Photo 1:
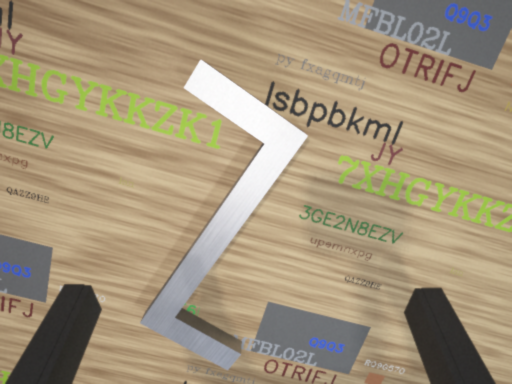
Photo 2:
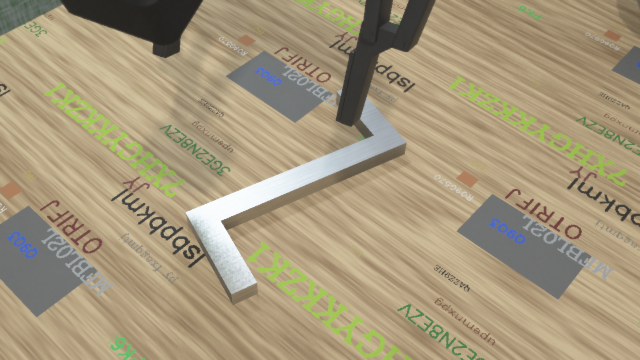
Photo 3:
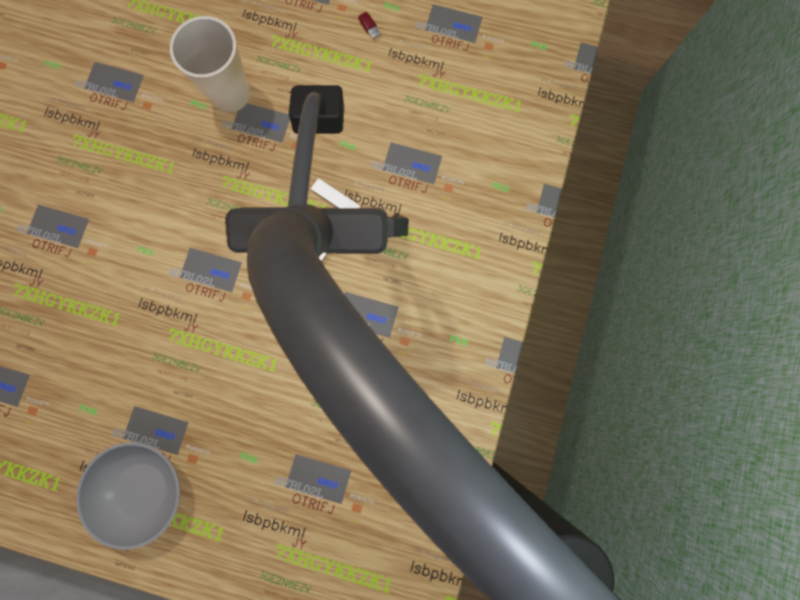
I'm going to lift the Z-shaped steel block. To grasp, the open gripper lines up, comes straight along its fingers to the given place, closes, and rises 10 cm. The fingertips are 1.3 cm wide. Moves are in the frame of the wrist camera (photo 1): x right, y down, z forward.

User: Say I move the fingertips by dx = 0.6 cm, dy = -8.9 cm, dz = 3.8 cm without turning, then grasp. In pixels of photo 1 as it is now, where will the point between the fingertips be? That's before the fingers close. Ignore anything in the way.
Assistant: (267, 59)

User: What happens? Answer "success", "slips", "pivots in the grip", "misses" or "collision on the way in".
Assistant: misses
